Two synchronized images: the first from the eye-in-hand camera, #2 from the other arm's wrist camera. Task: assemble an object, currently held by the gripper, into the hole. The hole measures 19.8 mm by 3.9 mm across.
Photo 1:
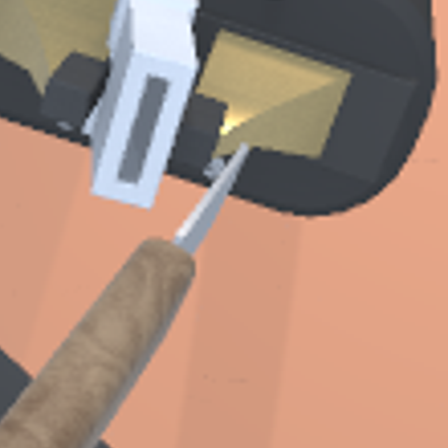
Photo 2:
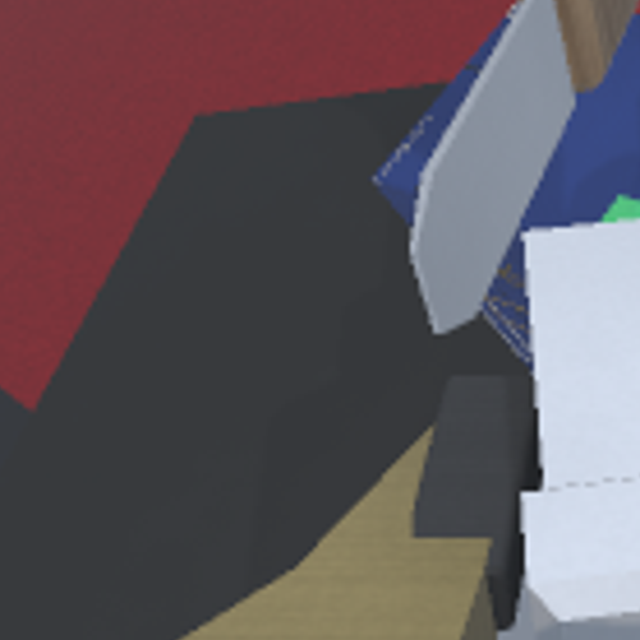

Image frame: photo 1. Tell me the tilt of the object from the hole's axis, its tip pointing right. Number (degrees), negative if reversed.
16
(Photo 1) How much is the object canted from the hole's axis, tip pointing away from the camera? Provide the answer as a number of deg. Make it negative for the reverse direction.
7
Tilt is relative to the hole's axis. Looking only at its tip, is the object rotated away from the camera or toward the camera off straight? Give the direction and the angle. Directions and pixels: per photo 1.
Away from the camera, 7°
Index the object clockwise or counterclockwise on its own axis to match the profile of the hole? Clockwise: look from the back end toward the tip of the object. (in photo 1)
counterclockwise
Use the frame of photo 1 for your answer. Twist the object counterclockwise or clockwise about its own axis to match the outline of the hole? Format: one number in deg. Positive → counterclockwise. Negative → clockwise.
6
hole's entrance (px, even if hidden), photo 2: (603, 349)
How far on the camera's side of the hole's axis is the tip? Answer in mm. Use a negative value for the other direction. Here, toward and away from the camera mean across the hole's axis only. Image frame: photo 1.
-6.4
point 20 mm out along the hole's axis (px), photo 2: (587, 230)
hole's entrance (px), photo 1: (142, 132)
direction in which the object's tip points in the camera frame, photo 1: [0.31, -0.50, 0.81]
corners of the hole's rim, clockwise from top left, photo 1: (148, 76), (170, 82), (137, 186), (116, 180)
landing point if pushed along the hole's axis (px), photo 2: (425, 364)
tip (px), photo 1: (234, 175)
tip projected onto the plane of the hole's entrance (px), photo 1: (229, 152)
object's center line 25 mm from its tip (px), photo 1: (201, 222)
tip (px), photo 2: (425, 293)
